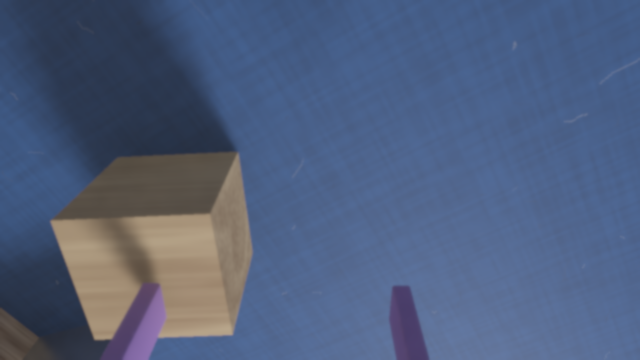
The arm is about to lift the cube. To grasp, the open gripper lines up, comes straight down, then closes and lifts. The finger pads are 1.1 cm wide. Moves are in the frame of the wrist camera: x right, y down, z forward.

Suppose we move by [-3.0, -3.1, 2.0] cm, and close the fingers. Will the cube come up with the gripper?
Yes
